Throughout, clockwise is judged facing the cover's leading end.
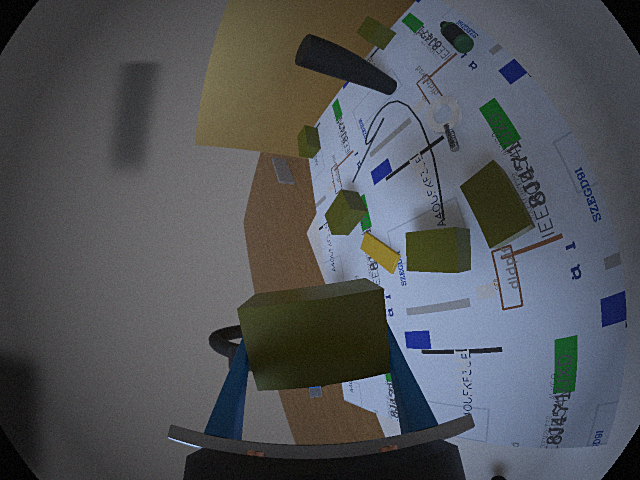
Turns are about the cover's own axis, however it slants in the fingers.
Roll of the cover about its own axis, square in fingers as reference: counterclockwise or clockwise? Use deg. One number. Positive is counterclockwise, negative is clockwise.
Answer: -7
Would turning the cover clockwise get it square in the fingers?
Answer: No
